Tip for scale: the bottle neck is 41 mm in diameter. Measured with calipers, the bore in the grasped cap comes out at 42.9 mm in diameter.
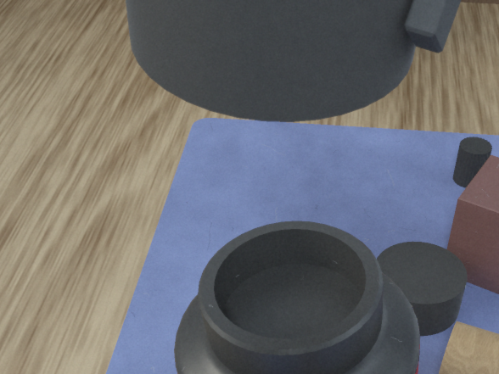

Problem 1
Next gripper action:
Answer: Tilt the grasped cap's back end 8° left and 4° away from the camera, pivoting on its leading end. Move the grasped cap 2.0 mm left and 2.2 mm toward the camera. Then push it straight on.
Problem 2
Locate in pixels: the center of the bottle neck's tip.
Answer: (289, 280)
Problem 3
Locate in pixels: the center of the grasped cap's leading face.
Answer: (273, 36)
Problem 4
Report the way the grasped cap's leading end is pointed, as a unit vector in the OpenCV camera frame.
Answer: [-0.06, 0.63, 0.78]
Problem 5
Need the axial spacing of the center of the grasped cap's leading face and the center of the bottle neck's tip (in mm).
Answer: 55.7 mm
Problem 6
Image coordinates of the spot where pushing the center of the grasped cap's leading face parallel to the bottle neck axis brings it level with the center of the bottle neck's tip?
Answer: (297, 272)
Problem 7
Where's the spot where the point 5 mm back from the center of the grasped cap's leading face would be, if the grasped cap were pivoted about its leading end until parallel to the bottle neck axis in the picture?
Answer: (270, 7)
